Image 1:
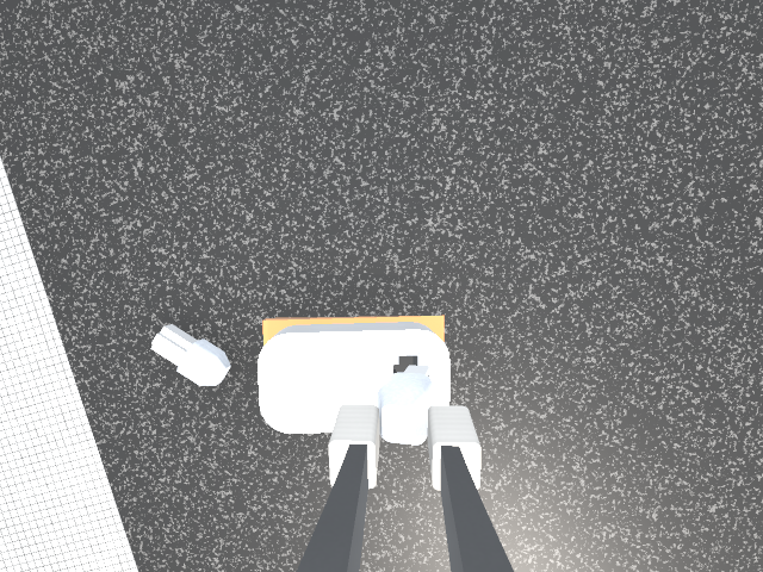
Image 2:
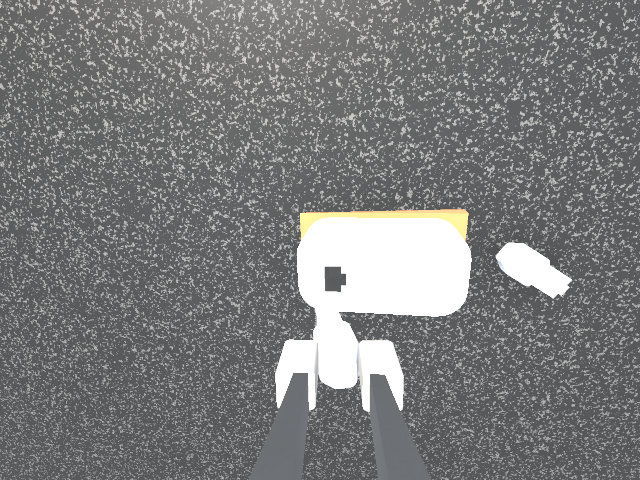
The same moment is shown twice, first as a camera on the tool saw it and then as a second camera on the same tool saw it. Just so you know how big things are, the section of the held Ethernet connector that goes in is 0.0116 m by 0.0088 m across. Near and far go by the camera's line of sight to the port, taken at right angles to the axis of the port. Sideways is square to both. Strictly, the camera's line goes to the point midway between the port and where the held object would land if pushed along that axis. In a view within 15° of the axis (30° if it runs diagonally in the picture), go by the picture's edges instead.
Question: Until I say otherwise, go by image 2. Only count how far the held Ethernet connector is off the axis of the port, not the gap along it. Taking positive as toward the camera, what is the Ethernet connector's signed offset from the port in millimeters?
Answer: -3.5 mm

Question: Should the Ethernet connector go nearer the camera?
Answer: Yes

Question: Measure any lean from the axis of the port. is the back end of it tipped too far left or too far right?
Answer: right

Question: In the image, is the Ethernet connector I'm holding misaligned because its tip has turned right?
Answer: No

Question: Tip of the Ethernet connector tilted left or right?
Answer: Left

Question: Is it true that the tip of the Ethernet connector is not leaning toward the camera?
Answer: Yes
